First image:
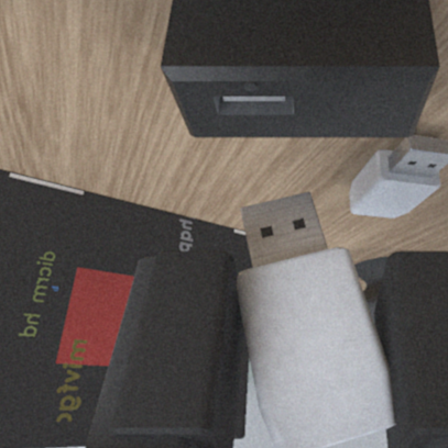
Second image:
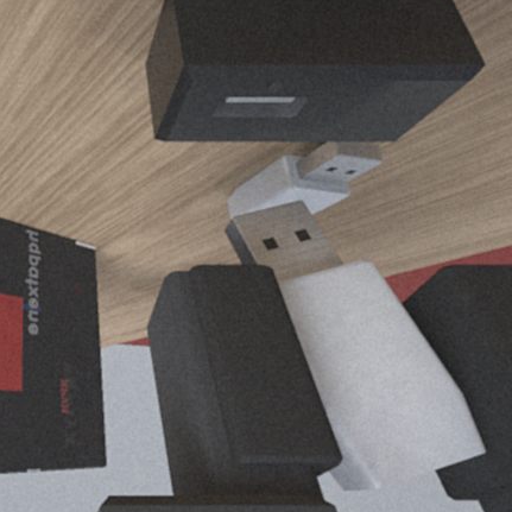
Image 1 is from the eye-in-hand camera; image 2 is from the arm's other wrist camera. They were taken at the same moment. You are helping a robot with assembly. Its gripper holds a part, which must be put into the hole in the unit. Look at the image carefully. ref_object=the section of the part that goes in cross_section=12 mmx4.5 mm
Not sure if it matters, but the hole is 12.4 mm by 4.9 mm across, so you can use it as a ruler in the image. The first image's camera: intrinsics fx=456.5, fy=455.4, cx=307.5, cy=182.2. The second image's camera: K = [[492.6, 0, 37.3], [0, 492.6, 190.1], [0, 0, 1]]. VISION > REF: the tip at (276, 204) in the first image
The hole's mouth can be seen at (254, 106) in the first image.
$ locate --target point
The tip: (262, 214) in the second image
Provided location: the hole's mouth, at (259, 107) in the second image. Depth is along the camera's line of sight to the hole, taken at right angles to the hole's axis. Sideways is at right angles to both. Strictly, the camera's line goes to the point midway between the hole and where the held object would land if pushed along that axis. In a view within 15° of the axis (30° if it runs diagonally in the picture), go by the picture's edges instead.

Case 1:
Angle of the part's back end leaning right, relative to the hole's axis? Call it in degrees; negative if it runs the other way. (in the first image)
14
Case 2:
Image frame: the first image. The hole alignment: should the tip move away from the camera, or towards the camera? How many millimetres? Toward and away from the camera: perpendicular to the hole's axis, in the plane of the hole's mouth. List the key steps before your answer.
The first image: tip at (276, 204), hole at (254, 106)
The second image: tip at (262, 214), hole at (259, 107)
Let g be the gap along the axis, d the offset away from the first image's camera, and s the offset to the right in the first image
s ≈ 4.3 mm
In the first image it looks 16.3 mm out along the axis: 0.82 g + 0.58 d - 0.02 s = 16.3
In the second image it looks -3.1 mm across the axis (right is positive): -0.57 d + 0.82 s = -3.1
Solving: g = 11.8 mm, d = 11.6 mm
Final answer: Towards, 11.6 mm
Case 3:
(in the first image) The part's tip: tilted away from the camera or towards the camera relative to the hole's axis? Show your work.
If it were straight, the part would be seen about 67° from end-on
It's seen about 60° from end-on
Its back end leans 67 - 60 = 7° towards the camera, so its tip points away from the camera
Final answer: Away
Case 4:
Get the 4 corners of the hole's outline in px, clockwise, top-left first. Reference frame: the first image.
(212, 96), (293, 96), (294, 114), (218, 114)
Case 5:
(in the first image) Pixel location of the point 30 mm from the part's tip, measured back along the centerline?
(324, 389)
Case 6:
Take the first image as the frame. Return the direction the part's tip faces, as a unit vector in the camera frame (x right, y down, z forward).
[-0.26, -0.82, 0.52]
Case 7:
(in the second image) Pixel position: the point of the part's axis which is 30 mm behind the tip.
(378, 414)
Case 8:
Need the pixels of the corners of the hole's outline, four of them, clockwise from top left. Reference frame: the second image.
(222, 97), (309, 97), (293, 117), (211, 117)
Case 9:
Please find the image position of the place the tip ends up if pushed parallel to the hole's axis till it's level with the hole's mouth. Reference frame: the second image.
(248, 149)
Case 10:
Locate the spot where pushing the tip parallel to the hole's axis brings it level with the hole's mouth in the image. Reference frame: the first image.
(278, 145)
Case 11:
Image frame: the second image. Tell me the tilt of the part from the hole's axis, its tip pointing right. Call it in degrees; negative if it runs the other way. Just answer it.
-16
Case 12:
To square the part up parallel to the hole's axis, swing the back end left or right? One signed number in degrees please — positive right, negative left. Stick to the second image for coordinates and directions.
-16
